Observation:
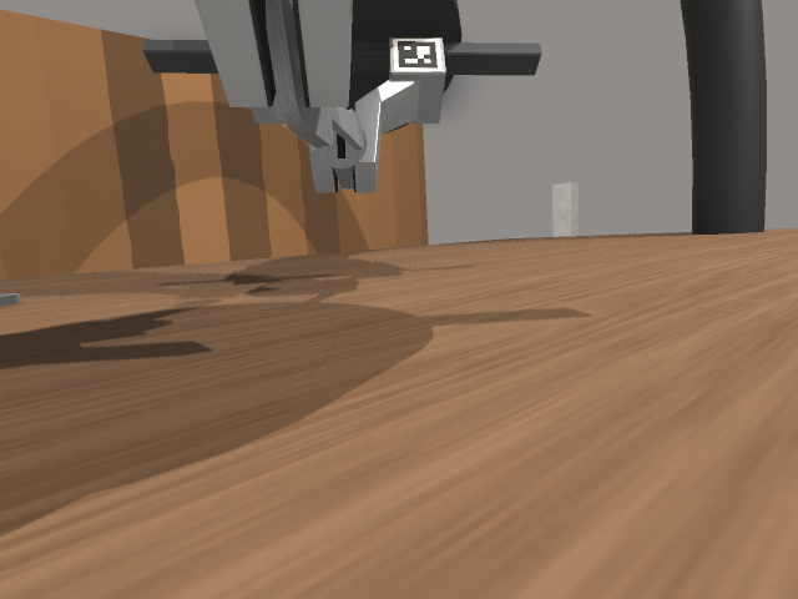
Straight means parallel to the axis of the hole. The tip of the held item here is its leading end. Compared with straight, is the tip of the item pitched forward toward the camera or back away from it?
The tip is pitched back away from the camera.
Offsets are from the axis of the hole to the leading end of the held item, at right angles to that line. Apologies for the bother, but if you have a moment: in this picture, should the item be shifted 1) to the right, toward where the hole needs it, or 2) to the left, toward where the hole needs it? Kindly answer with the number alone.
2
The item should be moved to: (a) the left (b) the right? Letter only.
a
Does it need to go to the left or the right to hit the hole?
left
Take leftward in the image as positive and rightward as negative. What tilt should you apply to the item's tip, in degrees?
11°
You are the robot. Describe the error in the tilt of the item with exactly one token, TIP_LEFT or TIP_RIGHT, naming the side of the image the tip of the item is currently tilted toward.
TIP_RIGHT
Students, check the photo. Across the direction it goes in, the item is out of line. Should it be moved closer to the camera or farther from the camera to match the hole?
Farther
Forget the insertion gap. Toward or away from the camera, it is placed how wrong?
Too much toward the camera
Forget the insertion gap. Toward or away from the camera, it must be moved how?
Away from the camera
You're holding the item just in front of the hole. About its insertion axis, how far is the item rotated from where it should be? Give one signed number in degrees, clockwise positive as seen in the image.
-7°
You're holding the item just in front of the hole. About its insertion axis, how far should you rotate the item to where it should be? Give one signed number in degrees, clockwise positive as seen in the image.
+7°
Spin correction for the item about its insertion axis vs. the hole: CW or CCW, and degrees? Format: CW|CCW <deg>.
CW 7
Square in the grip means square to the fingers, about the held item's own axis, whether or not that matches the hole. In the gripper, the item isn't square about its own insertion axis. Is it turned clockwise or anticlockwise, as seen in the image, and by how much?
anticlockwise, 7°
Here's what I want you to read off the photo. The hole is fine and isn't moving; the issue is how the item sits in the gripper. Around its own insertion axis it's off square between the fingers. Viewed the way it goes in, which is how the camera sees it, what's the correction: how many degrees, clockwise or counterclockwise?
7 degrees clockwise
